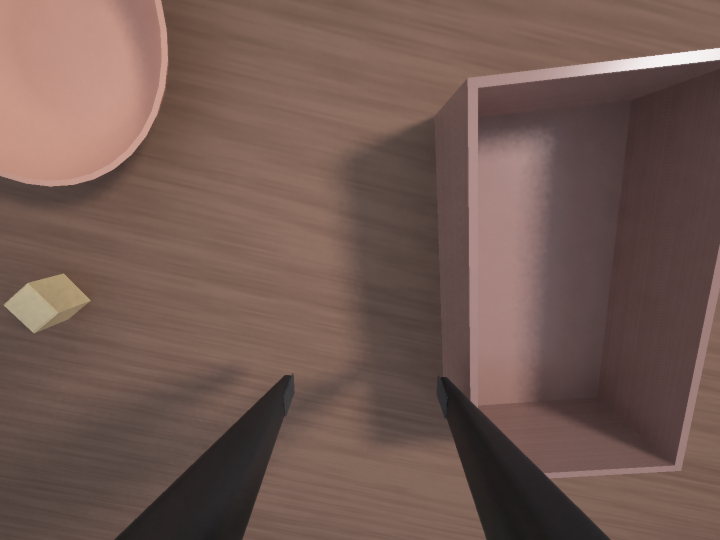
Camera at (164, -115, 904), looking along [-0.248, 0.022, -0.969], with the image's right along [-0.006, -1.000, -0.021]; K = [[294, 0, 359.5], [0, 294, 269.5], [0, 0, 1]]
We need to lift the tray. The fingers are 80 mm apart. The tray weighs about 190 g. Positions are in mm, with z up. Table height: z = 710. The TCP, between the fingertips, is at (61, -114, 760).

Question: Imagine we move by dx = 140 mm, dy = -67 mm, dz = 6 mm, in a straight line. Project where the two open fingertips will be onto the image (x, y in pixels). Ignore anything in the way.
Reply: (429, 102) and (622, 101)

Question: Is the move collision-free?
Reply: No

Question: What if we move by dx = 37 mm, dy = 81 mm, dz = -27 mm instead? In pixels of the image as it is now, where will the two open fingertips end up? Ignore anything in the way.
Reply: (173, 304) and (300, 305)

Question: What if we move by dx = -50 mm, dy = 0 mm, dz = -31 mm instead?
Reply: (309, 417) and (423, 419)
